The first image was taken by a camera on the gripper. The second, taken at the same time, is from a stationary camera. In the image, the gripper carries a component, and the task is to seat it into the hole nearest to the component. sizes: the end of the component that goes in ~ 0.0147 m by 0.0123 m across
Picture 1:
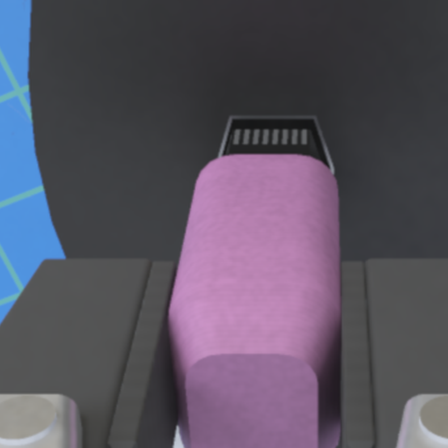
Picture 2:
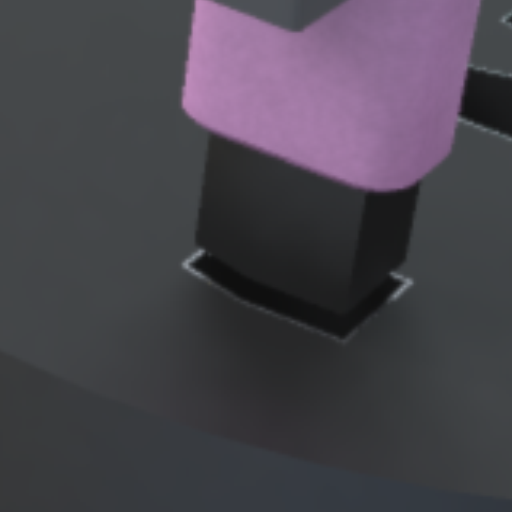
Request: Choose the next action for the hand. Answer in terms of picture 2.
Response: It's lined up and straight, so push it straight in.
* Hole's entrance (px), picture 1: (274, 180)
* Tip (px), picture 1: (273, 187)
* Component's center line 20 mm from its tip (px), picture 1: (265, 282)
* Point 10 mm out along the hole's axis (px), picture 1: (271, 222)
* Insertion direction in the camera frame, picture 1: [0.00, -0.56, 0.83]
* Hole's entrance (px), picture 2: (293, 278)
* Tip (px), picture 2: (296, 259)
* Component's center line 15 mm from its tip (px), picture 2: (323, 94)
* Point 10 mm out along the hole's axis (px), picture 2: (310, 170)
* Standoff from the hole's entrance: 2 mm
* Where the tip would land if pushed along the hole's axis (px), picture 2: (293, 278)
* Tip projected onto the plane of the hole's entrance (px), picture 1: (273, 180)
